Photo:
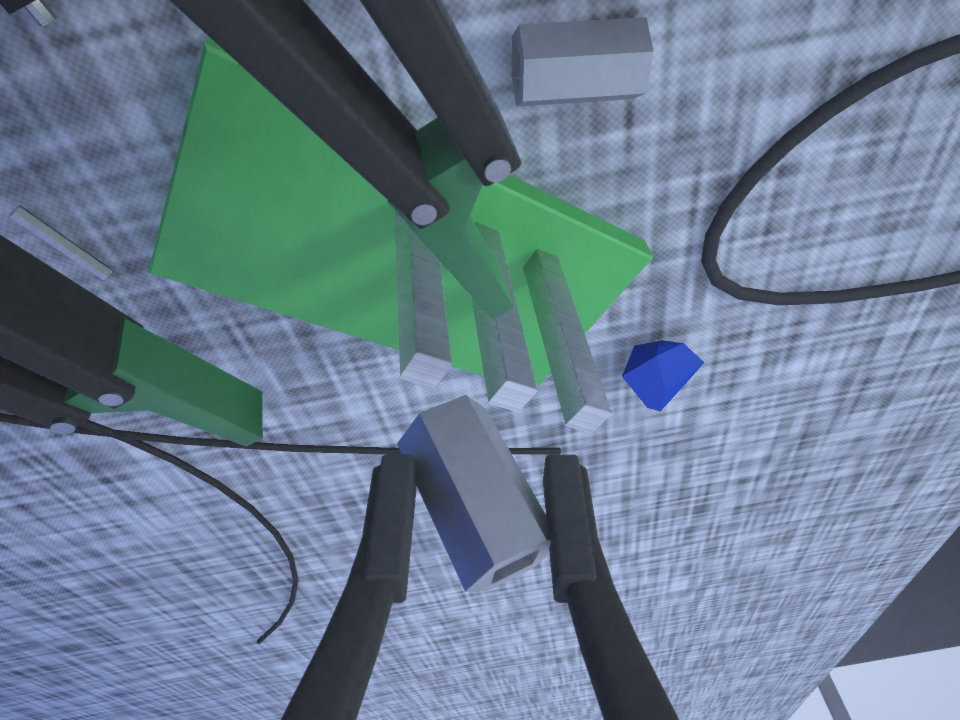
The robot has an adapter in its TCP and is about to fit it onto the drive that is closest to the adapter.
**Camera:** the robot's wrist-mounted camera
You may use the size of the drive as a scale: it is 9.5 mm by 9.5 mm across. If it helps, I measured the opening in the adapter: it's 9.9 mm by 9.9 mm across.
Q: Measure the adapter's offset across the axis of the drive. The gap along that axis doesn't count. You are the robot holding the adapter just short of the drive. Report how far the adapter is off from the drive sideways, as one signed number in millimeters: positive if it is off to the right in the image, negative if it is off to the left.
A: +2.6 mm
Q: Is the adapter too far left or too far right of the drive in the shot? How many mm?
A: Right, 2.6 mm
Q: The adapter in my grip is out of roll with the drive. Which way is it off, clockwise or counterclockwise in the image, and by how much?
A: Counterclockwise, by 29°.
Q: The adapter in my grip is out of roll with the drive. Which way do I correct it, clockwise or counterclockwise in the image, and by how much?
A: Clockwise, by 29°.
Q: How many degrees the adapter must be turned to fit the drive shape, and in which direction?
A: 29° clockwise
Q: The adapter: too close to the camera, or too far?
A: Too far
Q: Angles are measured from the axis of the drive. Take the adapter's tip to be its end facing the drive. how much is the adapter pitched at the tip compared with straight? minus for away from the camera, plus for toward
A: +11°
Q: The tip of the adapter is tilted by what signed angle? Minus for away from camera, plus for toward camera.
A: +11°
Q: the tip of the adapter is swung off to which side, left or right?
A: left
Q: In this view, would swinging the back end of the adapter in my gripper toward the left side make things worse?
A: No
